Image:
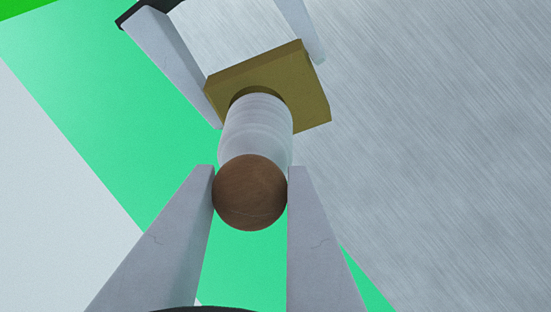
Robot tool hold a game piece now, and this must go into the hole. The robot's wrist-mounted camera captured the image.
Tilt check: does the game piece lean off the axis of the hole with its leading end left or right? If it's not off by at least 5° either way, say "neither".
neither
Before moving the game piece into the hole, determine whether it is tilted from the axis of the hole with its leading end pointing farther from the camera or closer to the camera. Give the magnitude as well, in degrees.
3° farther
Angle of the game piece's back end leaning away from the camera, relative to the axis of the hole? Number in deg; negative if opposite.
-3
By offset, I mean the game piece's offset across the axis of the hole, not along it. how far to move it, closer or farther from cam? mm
farther, 9.4 mm
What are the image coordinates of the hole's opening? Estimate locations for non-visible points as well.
(257, 112)
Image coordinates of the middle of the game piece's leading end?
(259, 122)
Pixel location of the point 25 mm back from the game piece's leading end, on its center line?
(255, 153)
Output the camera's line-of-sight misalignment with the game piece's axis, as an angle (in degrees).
27
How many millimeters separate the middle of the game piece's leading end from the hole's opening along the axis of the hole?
26.0 mm
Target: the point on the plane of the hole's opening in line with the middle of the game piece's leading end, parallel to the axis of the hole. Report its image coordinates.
(262, 94)
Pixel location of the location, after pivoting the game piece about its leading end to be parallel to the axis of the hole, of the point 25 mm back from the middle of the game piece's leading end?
(255, 156)
